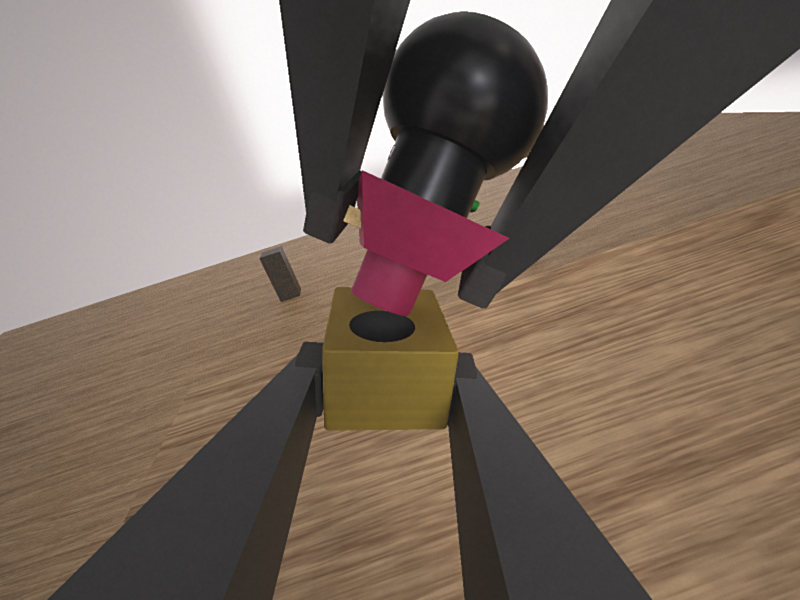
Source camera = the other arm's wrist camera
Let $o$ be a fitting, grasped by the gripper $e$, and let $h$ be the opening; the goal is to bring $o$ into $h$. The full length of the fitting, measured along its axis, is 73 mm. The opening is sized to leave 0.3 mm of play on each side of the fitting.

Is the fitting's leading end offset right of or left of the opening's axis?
Left

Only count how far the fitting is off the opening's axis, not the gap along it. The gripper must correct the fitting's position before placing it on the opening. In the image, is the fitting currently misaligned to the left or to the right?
To the left

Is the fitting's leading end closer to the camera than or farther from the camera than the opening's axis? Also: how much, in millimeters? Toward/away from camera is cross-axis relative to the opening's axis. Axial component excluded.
2.4 mm farther

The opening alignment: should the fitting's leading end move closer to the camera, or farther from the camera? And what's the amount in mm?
2.4 mm closer

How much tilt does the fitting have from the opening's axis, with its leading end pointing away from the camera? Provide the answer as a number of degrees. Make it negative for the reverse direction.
-16

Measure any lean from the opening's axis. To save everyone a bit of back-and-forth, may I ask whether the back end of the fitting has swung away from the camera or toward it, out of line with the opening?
Away

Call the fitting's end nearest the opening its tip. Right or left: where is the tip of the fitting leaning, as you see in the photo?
left

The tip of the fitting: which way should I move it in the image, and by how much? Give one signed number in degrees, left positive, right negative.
-19°
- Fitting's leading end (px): (380, 303)
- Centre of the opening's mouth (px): (382, 325)
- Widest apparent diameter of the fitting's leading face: 61 px
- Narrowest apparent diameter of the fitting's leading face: 9 px
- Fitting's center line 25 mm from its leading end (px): (414, 222)
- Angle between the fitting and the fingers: 32 degrees
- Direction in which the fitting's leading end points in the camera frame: [-0.39, 0.91, 0.12]
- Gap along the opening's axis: 5.9 mm
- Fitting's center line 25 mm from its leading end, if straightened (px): (384, 217)
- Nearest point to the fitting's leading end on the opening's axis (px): (383, 306)
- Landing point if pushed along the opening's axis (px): (379, 321)
